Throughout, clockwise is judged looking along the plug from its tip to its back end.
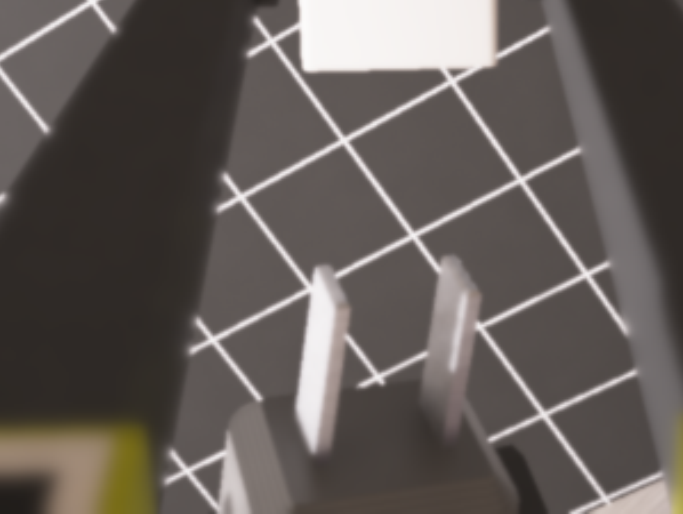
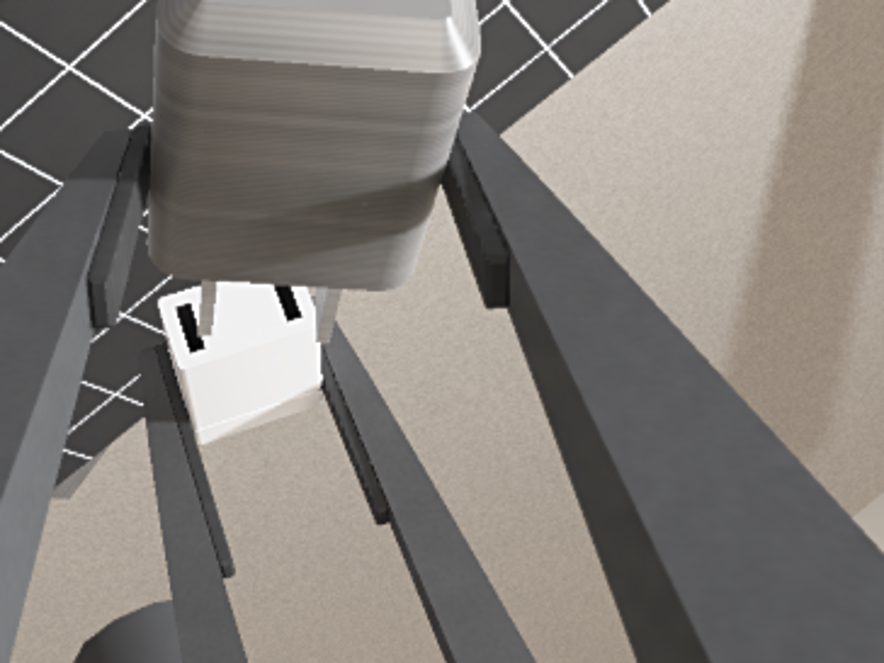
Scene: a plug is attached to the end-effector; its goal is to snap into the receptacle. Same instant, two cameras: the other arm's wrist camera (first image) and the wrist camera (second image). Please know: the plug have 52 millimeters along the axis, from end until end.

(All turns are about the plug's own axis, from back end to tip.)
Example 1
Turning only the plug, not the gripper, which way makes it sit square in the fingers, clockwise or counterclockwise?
clockwise
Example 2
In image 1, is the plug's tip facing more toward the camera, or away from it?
toward
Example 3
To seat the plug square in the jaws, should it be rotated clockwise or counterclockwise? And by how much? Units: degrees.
clockwise, 2 degrees
